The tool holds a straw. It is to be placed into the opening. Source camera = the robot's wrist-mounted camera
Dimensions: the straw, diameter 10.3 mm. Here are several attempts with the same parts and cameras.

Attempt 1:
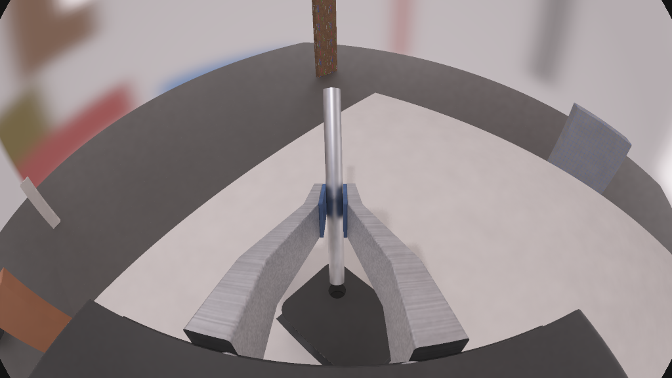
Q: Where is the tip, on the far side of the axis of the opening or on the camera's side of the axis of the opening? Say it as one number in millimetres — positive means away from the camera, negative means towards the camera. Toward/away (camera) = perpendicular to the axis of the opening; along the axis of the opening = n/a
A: 2.8

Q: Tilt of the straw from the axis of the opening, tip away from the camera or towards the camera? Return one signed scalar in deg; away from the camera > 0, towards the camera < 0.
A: -34
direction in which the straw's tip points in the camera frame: [0.03, 0.98, 0.18]
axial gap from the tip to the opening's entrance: 11.2 mm

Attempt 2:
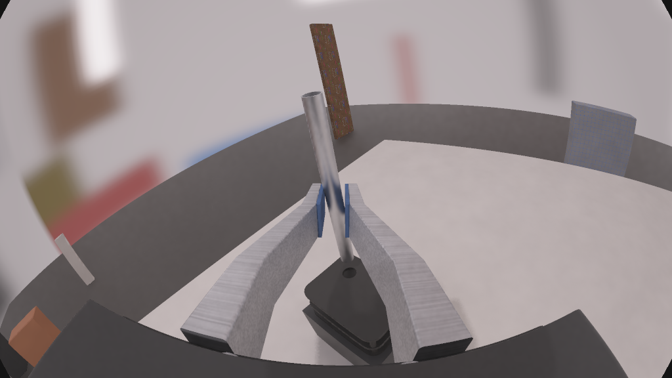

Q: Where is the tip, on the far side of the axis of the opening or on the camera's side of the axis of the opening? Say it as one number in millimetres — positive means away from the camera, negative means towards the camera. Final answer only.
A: -6.7

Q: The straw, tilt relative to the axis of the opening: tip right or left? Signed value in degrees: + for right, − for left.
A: -1

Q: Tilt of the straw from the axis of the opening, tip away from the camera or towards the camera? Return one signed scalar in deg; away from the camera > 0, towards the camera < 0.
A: 8
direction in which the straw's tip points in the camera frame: [0.16, 0.79, 0.59]
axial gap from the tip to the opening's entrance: 26.1 mm

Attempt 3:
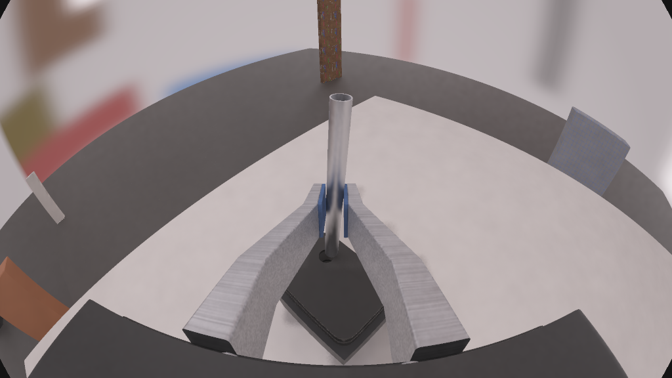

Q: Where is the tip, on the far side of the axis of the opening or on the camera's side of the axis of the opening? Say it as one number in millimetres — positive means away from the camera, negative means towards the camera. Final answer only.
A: 1.9

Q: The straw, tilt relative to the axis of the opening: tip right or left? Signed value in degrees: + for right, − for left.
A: -4

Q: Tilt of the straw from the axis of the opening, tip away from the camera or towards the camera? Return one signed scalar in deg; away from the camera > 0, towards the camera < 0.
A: 1
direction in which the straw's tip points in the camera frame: [-0.05, 0.73, 0.68]
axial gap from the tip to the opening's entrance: 2.6 mm

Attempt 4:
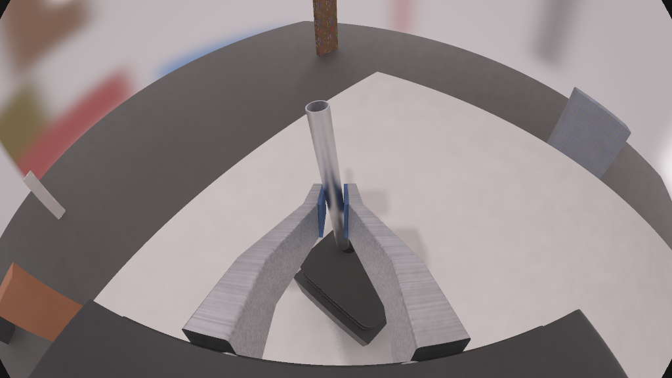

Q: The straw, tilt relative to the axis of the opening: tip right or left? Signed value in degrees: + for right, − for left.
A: 5

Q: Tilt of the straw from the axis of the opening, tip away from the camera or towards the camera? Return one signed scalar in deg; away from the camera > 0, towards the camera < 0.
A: 0
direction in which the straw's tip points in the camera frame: [0.11, 0.64, 0.76]
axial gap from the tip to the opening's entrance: 3.6 mm

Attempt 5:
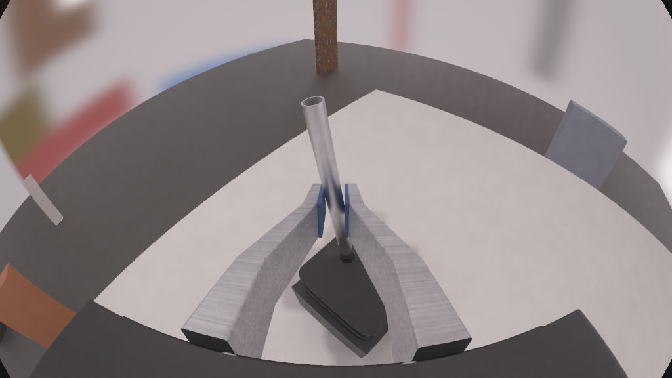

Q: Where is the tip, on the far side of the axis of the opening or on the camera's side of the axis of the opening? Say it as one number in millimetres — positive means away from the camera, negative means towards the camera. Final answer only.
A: 1.1

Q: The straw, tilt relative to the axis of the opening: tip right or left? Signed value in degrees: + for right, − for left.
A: 7
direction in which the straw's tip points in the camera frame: [0.15, 0.70, 0.70]
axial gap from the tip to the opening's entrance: 10.0 mm

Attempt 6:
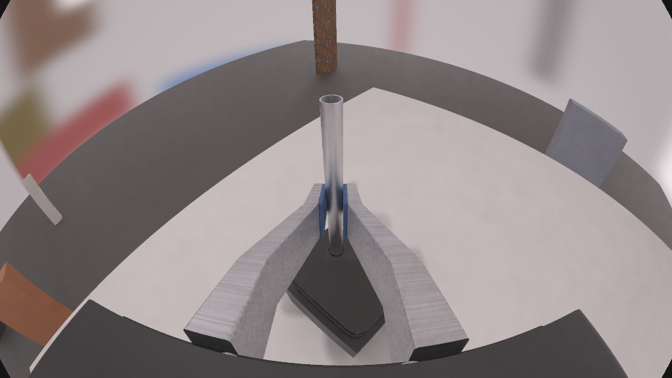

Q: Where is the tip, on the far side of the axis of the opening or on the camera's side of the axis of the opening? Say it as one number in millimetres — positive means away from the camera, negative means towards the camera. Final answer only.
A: -0.1

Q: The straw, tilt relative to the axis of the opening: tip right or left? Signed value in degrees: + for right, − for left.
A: 0

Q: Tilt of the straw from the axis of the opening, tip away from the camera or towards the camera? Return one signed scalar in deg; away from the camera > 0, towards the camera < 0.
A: 0
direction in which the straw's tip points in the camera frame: [0.02, 0.71, 0.71]
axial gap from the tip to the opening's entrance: 0.2 mm

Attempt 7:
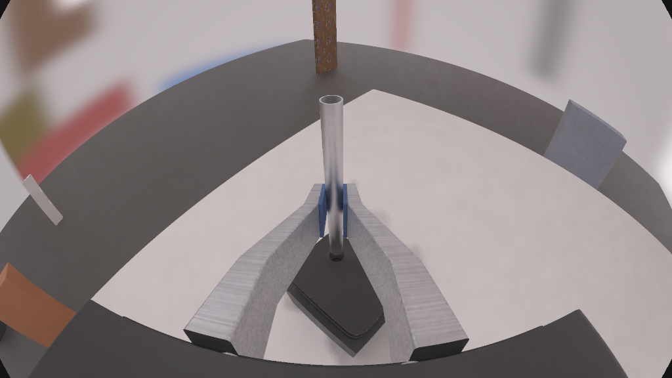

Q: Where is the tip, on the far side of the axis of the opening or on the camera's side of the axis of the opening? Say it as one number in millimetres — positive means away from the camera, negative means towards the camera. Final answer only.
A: 0.0

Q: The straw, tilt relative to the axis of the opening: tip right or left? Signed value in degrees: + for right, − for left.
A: 0

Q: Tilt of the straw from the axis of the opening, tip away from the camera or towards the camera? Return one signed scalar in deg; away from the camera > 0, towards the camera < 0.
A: 0
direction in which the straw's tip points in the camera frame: [0.02, 0.70, 0.71]
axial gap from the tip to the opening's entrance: 9.1 mm
